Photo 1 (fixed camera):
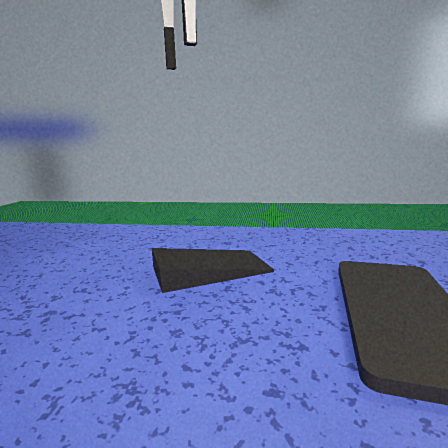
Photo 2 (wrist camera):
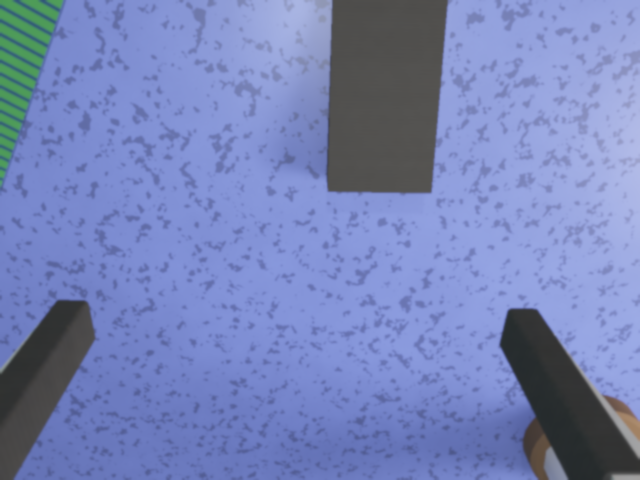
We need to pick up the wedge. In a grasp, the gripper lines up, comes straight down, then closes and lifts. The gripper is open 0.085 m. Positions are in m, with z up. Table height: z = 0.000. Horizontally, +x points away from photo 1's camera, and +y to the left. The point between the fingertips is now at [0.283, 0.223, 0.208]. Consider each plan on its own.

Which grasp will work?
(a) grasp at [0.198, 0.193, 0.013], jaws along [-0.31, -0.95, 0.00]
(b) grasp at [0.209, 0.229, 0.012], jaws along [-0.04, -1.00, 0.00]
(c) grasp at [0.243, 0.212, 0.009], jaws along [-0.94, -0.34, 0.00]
(c)

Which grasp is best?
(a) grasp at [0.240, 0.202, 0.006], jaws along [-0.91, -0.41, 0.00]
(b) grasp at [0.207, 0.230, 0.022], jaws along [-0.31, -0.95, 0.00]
(a)

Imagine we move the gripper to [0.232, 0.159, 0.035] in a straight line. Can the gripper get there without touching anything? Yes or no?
Yes

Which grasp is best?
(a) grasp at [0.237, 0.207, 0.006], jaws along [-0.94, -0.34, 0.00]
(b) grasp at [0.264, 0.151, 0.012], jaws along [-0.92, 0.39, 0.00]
(a)

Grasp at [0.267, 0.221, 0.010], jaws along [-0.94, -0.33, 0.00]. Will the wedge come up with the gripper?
No

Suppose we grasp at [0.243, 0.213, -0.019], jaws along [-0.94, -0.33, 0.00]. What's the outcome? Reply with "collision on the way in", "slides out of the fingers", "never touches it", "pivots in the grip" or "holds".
collision on the way in

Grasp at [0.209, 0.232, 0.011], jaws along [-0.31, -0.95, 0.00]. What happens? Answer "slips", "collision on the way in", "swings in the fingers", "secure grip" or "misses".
slips

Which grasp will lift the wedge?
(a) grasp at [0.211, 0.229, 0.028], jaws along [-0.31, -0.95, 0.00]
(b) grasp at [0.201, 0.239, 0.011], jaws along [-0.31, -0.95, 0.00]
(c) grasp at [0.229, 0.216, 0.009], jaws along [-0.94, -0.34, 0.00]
(c)
